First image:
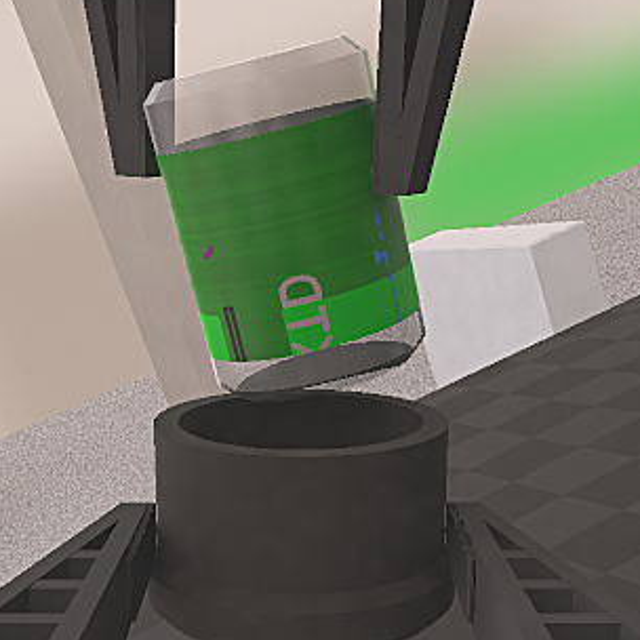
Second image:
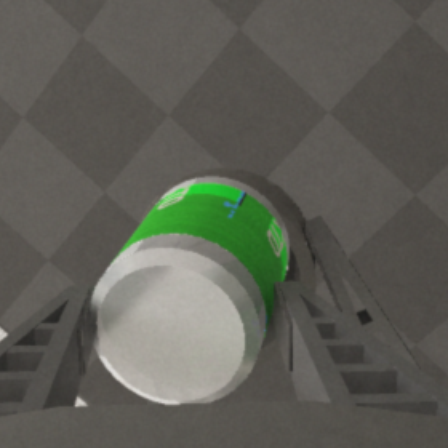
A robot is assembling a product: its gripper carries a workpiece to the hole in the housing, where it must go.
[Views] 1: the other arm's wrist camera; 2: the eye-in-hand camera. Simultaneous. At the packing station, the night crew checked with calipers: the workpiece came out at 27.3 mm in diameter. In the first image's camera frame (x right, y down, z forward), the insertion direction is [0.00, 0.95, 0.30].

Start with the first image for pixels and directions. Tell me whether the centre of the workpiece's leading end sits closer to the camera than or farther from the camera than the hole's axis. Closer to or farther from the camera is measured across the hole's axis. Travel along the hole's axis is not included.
farther
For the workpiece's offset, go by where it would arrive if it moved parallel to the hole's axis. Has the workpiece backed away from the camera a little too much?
Yes
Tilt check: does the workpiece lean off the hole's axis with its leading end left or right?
right
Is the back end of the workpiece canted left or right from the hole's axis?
left
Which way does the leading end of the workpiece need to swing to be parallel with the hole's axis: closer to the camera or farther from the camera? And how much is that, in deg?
closer, 3 deg
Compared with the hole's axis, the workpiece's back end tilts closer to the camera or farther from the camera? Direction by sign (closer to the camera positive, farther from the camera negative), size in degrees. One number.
3
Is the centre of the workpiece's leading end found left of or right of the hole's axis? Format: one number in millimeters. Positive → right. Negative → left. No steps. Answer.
3
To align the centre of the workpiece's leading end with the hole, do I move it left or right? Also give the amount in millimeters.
left, 3 mm
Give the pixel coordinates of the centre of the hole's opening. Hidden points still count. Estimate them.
(301, 419)
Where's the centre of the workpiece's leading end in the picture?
(324, 369)
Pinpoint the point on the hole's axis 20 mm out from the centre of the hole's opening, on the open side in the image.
(301, 253)
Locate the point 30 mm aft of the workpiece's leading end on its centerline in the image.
(267, 132)
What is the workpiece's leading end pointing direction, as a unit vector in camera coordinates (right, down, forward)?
[0.23, 0.91, 0.35]
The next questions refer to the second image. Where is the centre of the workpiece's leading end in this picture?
(218, 243)
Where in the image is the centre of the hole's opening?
(223, 286)
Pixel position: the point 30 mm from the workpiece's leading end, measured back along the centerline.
(182, 311)
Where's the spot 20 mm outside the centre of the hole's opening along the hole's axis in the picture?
(224, 317)
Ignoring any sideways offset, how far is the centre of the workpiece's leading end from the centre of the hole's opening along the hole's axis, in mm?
4 mm
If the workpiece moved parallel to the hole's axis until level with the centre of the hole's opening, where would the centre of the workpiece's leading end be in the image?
(218, 238)
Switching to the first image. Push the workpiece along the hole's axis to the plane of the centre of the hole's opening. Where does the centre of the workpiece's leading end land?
(323, 403)
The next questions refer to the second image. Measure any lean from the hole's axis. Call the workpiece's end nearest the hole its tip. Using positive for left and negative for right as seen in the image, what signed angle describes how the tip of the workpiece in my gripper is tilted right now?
-11°
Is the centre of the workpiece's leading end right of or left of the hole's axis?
left
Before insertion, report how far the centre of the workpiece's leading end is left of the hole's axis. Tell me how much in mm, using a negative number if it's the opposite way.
1
